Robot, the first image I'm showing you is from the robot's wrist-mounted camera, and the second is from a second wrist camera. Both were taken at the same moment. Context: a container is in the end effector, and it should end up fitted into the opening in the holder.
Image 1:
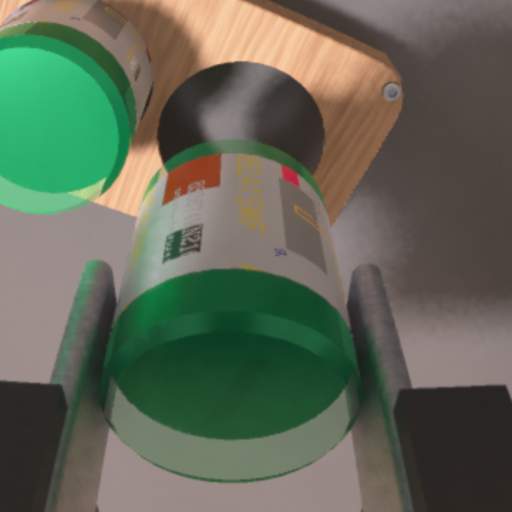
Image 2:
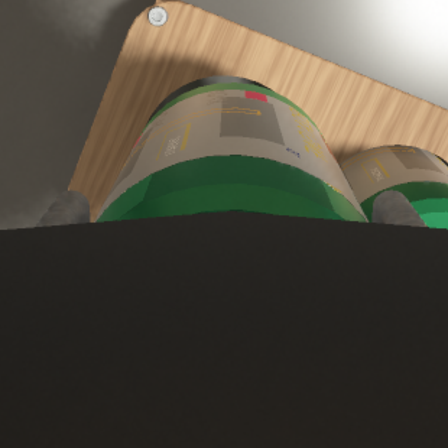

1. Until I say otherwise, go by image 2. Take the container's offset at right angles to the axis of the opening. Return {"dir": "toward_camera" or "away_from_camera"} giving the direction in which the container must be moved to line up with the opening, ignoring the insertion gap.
{"dir": "away_from_camera"}
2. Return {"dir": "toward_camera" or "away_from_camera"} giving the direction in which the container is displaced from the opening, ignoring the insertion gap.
{"dir": "toward_camera"}
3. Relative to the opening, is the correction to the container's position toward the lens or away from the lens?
Away from the lens
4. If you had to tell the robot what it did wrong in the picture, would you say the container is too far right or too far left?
I'd say it's too far right.
